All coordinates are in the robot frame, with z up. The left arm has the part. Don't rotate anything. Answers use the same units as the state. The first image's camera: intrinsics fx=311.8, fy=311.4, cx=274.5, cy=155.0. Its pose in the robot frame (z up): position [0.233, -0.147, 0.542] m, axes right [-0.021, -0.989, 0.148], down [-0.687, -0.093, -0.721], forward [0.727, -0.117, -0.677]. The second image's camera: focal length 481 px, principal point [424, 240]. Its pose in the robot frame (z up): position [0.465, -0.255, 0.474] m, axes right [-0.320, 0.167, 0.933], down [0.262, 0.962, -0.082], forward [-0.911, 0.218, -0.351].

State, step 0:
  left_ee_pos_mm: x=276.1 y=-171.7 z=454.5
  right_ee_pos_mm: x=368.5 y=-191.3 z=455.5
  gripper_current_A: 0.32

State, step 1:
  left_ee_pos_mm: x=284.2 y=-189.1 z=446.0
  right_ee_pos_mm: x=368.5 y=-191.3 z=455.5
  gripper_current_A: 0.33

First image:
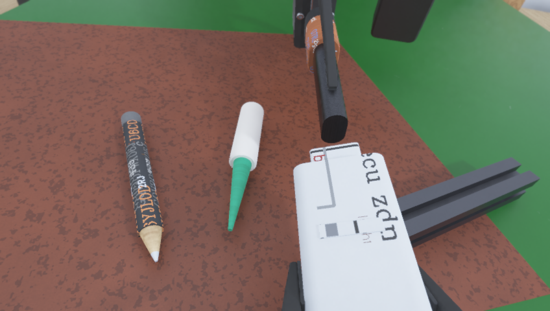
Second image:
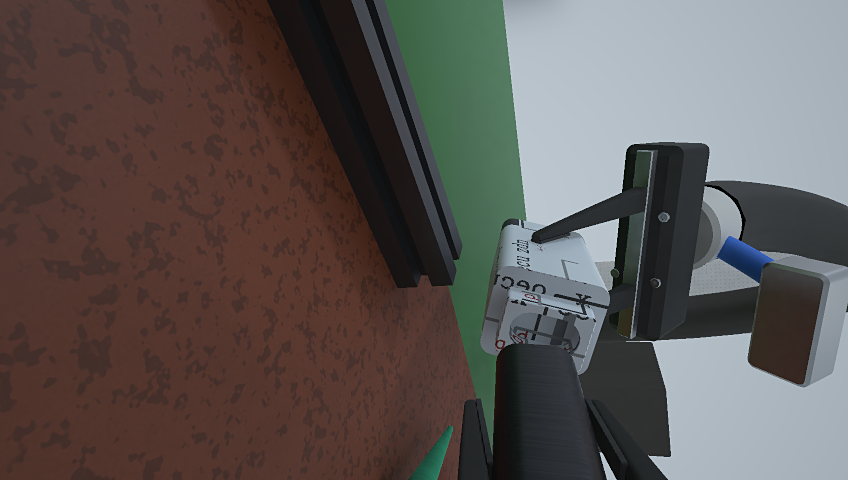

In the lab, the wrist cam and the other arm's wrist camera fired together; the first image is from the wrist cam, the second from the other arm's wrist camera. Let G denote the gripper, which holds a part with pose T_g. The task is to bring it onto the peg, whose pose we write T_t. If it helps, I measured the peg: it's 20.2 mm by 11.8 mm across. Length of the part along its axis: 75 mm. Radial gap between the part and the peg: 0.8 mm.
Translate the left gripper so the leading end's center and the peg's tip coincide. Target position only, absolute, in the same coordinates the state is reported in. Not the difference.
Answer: x=308.6 y=-192.5 z=446.2

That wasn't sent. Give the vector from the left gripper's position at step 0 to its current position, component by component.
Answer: x=8.1 y=-17.4 z=-8.5
